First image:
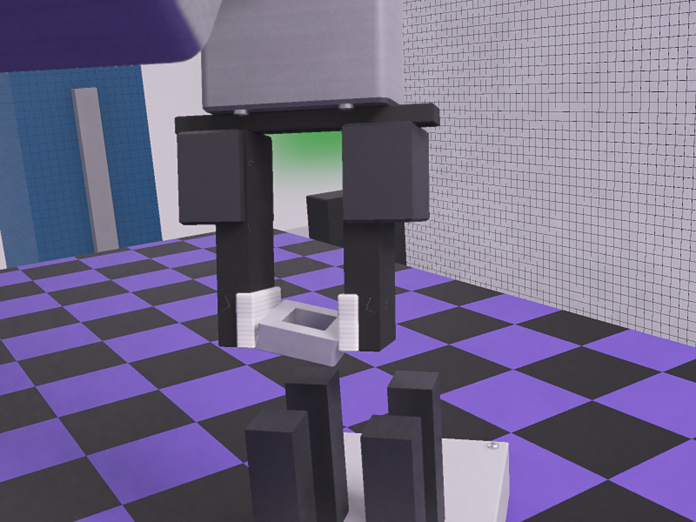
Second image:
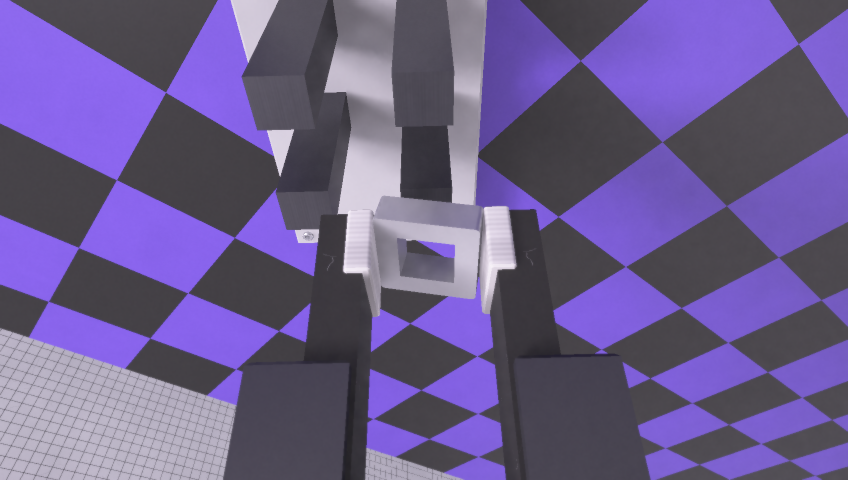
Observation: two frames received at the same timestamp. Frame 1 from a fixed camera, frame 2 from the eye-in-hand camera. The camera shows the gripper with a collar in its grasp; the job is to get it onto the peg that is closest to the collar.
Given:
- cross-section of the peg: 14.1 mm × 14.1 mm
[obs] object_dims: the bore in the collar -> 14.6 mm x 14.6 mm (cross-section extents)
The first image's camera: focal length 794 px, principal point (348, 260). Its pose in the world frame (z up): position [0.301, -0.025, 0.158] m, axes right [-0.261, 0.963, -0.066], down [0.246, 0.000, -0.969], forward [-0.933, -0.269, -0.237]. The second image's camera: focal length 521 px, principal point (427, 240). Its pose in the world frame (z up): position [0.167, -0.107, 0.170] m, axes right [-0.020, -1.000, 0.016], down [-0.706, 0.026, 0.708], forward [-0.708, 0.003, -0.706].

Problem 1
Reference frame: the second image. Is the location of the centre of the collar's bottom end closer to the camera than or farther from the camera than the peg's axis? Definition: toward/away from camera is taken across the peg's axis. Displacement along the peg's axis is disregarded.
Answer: farther

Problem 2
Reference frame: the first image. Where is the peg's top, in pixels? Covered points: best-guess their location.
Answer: (312, 375)

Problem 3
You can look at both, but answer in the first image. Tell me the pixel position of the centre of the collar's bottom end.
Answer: (306, 344)

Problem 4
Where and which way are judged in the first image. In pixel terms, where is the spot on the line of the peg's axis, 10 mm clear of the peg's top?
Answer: (309, 346)

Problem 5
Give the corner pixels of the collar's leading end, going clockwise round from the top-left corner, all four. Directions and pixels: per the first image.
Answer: (254, 349), (282, 323), (355, 339), (334, 367)

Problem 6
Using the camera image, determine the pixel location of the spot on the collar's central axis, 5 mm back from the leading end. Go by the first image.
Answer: (308, 330)

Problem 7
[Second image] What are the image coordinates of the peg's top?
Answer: (426, 208)

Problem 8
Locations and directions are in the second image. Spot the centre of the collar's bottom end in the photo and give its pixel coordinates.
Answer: (432, 237)

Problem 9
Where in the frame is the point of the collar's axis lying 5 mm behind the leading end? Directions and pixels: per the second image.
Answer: (429, 250)

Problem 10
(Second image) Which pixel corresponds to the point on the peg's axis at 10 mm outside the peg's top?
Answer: (427, 233)

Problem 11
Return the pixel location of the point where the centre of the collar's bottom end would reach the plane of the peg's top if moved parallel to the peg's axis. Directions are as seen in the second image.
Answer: (431, 210)

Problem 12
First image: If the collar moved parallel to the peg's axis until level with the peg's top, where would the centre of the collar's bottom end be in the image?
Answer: (309, 374)
